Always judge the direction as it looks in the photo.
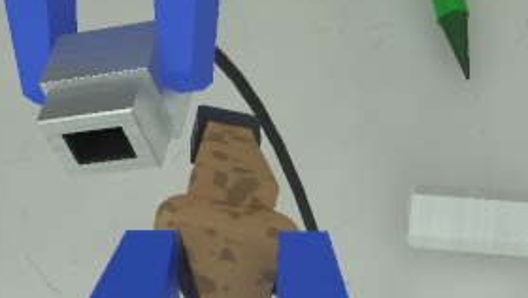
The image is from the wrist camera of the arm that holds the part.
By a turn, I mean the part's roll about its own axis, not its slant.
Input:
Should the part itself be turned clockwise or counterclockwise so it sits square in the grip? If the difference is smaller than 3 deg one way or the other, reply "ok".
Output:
Counterclockwise
